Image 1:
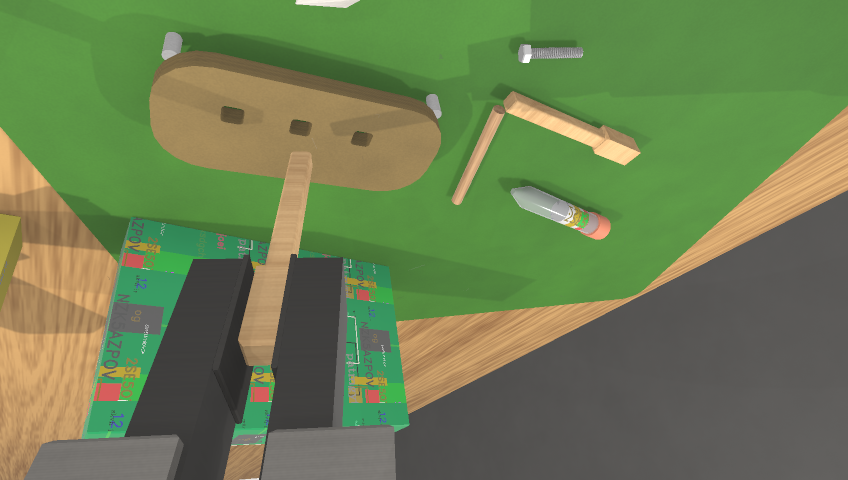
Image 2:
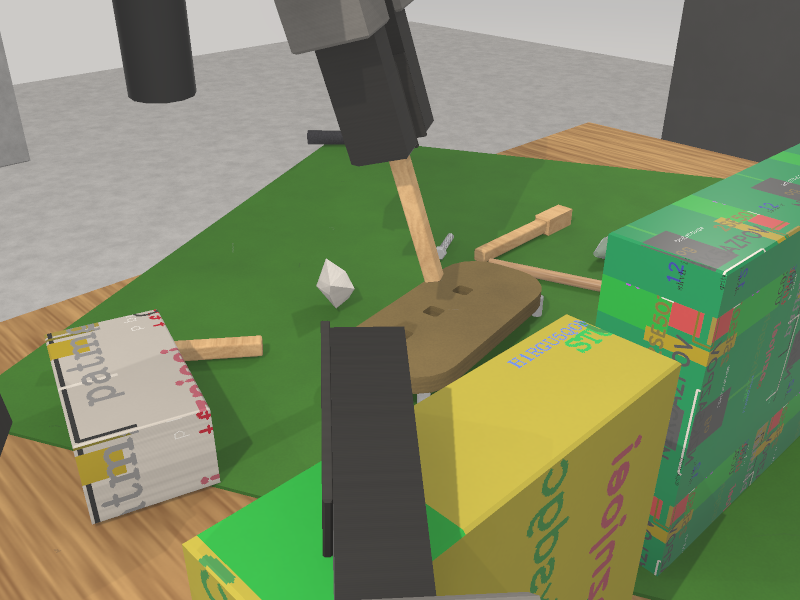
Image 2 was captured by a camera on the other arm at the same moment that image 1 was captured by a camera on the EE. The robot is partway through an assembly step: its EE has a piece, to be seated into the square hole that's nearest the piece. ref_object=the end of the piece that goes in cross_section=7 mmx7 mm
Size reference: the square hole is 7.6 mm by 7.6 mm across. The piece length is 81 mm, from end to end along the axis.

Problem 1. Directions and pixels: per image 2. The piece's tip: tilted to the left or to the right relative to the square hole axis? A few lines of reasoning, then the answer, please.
Tip at x=434, y=278
50 mm back along its center line: x=402, y=168
If it were straight, that would be at x=437, y=163
The difference has a component of 35.2 px to the left
At about 2.58 px/mm, that's 35.2 / 2.58 = 13.6 mm
Its rear end leans asin(13.6 / 50) = 16° that way, so its tip points to the right
Answer: Right
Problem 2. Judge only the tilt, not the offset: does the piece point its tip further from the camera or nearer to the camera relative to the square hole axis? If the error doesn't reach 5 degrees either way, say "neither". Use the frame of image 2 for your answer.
neither
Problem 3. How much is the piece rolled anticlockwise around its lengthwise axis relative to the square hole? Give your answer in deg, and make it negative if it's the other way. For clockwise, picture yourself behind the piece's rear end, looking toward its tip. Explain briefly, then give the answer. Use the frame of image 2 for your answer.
Across its tip, its midline runs from x=427, y=279 to x=441, y=277
Matched to the square hole, that would run from x=428, y=277 to x=440, y=279
So it's rolled about 18° anticlockwise
Answer: 18
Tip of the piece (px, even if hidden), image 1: x=301, y=159
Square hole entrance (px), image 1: x=300, y=128
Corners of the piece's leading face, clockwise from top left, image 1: x=292, y=152, x=309, y=152, x=311, y=166, x=294, y=166
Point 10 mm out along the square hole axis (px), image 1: x=301, y=147
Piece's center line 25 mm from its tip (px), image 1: x=293, y=203
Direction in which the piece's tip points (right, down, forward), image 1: [-0.08, -0.68, 0.73]
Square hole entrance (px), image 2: x=433, y=311
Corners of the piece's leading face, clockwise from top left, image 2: x=429, y=275, x=443, y=274, x=439, y=281, x=425, y=282
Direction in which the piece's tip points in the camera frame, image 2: [0.27, 0.84, 0.47]
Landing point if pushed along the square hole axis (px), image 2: x=433, y=310
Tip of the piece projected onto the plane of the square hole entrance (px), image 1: x=301, y=127
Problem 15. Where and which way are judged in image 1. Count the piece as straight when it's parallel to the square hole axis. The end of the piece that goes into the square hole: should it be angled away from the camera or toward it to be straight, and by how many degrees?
Toward the camera, 14°
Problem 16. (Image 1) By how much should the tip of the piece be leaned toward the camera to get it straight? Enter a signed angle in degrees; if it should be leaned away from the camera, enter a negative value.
14°
